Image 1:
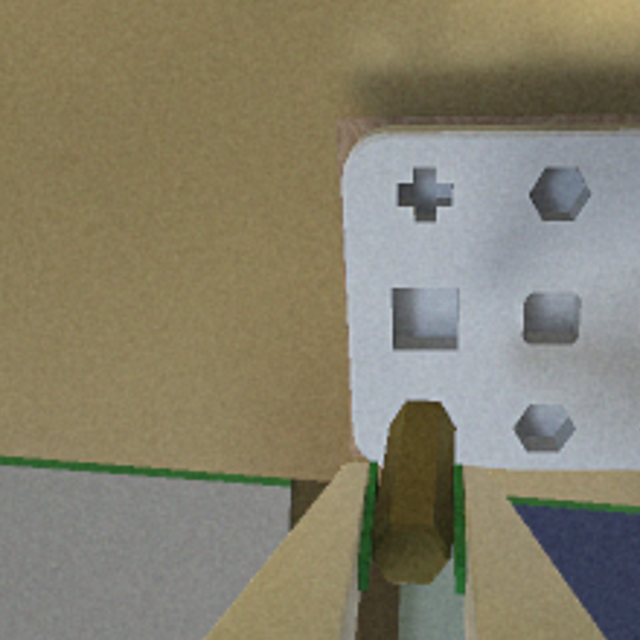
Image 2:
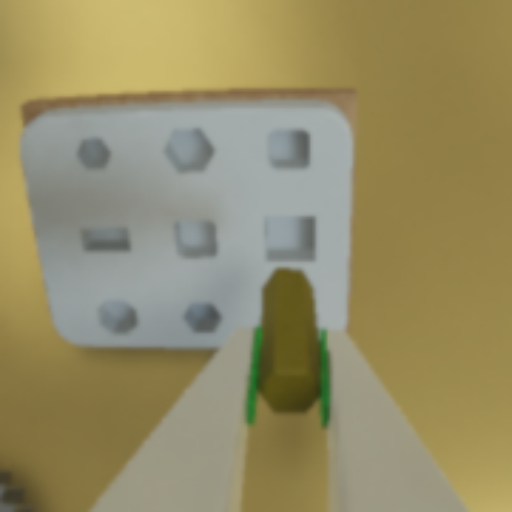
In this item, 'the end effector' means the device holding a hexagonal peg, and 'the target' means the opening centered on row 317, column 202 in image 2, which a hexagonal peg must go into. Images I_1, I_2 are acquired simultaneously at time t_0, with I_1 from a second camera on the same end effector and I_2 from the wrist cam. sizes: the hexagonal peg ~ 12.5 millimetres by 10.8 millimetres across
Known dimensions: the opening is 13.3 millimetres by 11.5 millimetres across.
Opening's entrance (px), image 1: (560, 194)
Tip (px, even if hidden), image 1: (423, 424)
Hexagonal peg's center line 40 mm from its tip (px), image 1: (410, 550)
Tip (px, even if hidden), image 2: (288, 286)
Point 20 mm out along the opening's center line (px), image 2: (194, 353)
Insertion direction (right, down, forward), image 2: [0.03, -0.49, 0.87]
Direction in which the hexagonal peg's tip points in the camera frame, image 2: [-0.01, -0.49, 0.87]
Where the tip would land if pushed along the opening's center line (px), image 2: (291, 219)
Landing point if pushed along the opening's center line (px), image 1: (424, 345)
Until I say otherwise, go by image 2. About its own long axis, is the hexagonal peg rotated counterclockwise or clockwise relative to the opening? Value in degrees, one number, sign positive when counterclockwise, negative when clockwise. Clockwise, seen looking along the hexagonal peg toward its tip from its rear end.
-2
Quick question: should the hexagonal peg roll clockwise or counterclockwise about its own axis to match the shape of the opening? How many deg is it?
Counterclockwise, 2°
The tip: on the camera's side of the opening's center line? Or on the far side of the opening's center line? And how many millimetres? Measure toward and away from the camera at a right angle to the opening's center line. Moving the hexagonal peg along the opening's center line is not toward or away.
Camera's side, 39.1 mm
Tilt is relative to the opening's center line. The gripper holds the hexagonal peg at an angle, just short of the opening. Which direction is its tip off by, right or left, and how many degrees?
Left, 2 degrees
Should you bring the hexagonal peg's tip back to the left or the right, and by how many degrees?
The right, 2°
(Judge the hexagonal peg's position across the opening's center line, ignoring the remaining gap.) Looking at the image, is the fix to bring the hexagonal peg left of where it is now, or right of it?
The fix is to bring it left.
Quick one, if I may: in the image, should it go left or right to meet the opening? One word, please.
left
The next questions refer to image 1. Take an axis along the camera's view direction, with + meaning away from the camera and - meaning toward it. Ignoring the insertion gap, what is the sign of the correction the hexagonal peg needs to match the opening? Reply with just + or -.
-
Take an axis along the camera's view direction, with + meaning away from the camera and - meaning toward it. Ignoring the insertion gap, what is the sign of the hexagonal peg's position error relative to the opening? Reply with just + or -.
+
